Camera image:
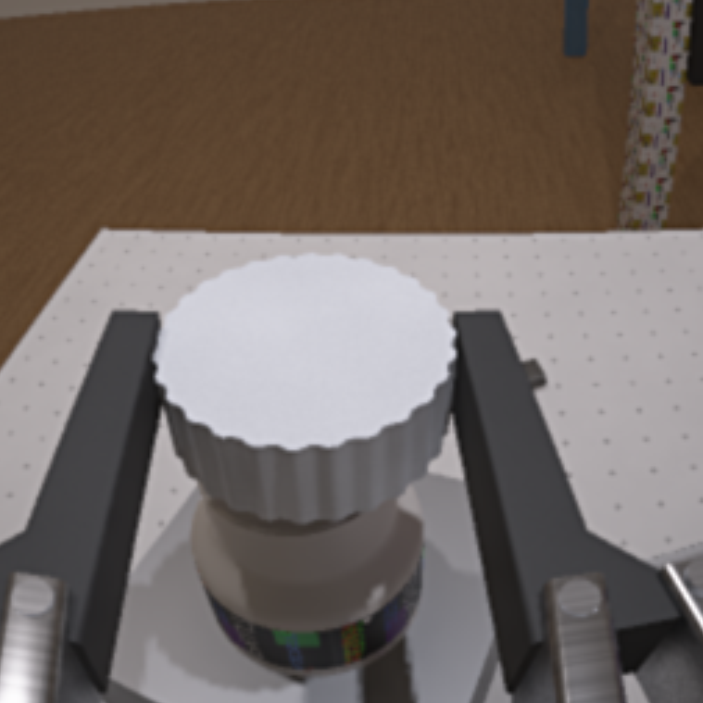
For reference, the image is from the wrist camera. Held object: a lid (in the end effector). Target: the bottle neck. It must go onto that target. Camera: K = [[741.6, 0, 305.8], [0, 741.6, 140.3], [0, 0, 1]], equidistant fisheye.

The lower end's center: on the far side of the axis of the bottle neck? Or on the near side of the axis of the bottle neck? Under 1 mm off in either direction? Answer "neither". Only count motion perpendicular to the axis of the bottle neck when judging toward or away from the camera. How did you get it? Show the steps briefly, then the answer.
Lower end at (309, 412), bottle neck at (294, 452)
Gap along the axis ≈ 21.2 mm
Pushed straight on, it lands at (319, 490)
Its miss has a component of 40.6 px to the near side
Scale that way ≈ 3.92 px/mm
Offset = 40.6 / 3.92 = 10.4 mm
Answer: Near side
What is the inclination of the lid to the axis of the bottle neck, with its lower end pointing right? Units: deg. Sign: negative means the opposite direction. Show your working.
Lower end at (309, 412)
10 mm back along its center line: (305, 368)
If it were straight, that would be at (303, 368)
The difference has a component of 2.1 px right
At about 6.36 px/mm, that's 2.1 / 6.36 = 0.3 mm
Its top leans asin(0.3 / 10) = 2° that way, so its lower end points left
Answer: -2
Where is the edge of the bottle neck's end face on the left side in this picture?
(197, 463)
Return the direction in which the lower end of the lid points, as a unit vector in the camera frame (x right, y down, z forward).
[0.06, 0.91, 0.42]
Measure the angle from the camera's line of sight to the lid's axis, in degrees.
45°
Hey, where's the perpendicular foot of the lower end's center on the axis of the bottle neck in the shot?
(282, 374)
